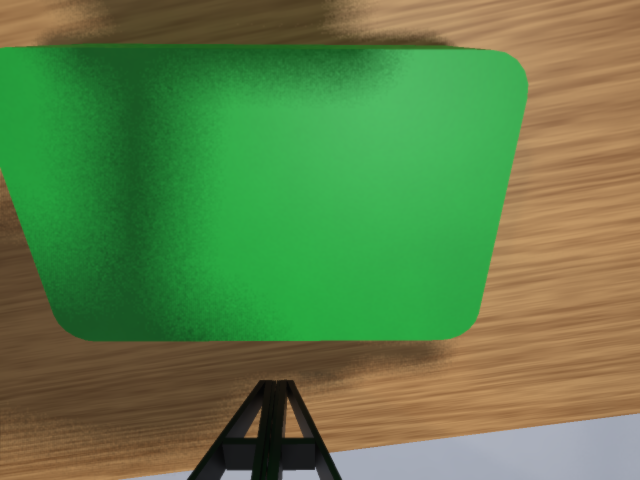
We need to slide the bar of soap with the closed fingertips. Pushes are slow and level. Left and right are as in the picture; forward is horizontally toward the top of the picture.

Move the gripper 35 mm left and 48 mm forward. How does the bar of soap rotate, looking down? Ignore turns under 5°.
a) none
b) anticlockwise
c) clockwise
c

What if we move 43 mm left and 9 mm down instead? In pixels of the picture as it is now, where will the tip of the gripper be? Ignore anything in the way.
(133, 364)

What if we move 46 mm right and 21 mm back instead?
(432, 437)

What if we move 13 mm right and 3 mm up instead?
(322, 395)

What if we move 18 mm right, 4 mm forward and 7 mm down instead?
(342, 359)
